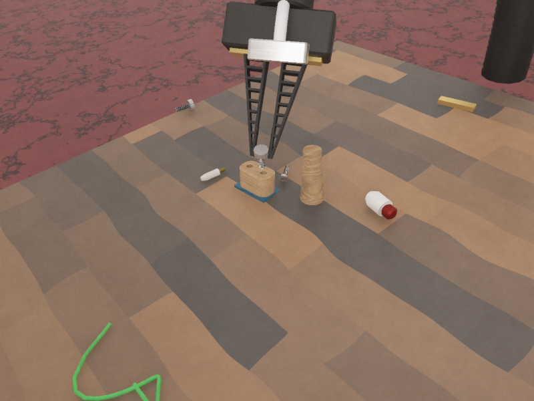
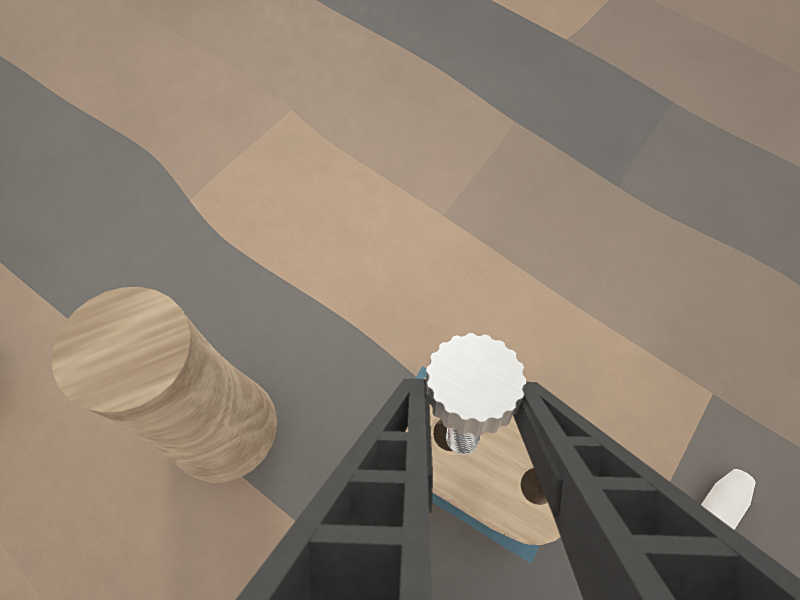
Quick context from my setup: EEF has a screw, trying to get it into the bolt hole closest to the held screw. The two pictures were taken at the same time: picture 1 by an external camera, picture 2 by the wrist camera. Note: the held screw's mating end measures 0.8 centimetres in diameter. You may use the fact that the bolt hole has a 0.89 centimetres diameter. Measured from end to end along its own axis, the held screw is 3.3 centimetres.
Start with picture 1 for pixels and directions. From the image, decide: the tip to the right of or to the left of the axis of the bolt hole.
Left
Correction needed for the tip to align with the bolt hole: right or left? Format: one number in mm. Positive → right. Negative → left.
+2
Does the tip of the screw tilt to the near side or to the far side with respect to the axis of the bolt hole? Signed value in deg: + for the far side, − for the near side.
+17
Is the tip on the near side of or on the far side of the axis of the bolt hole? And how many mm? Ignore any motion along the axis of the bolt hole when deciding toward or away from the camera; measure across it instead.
Far side, 2 mm
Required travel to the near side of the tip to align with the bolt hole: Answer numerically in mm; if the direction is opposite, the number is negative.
+2
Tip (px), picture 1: (262, 166)
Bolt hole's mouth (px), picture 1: (263, 172)
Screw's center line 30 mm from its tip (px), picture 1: (261, 151)
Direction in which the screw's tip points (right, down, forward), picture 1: [0.04, 0.60, 0.80]
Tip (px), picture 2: (462, 439)
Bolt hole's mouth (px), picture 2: (450, 433)
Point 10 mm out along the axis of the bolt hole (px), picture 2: (454, 429)
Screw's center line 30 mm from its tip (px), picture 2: (474, 381)
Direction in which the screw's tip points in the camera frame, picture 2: [0.01, 0.59, 0.80]
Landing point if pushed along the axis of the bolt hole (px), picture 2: (459, 441)
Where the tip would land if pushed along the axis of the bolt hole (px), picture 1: (262, 171)
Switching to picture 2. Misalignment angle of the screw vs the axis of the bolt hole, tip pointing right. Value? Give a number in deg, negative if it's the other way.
+1
